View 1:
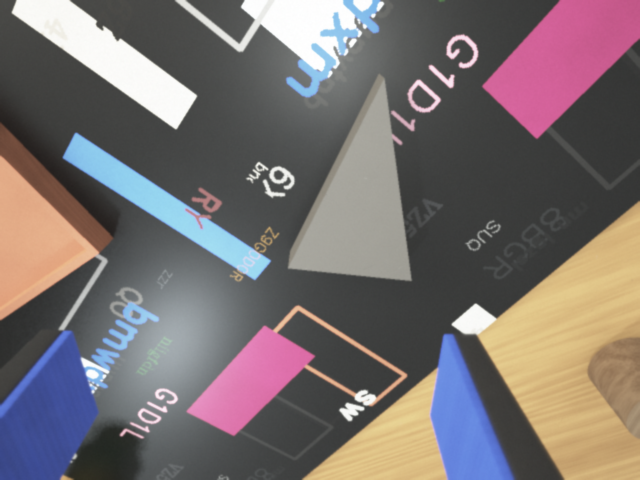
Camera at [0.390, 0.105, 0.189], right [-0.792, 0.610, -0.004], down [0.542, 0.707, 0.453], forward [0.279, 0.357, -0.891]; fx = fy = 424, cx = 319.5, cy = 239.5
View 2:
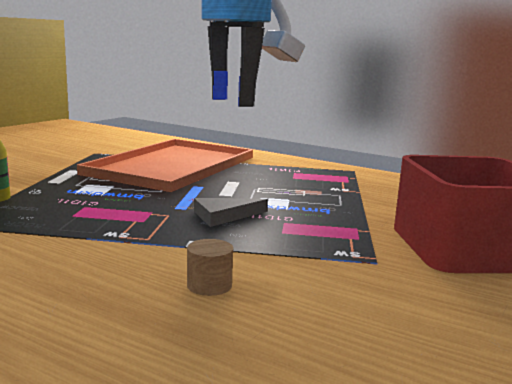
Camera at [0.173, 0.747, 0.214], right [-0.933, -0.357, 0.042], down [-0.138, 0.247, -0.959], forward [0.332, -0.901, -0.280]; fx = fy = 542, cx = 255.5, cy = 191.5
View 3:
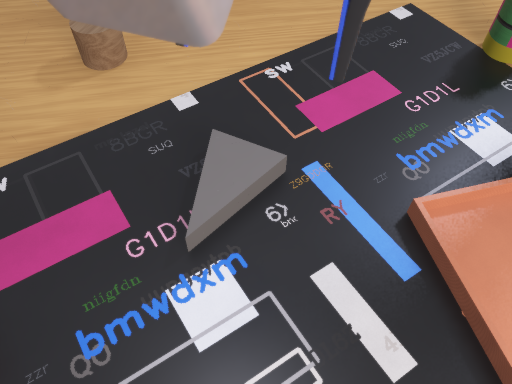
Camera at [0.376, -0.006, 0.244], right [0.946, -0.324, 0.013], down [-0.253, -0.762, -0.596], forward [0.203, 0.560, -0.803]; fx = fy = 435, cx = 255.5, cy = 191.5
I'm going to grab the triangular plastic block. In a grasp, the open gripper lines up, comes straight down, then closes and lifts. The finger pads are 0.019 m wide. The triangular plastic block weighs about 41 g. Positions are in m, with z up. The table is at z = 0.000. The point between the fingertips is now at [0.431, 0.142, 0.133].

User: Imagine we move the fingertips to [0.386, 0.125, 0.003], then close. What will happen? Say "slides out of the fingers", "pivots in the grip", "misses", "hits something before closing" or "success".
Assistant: success
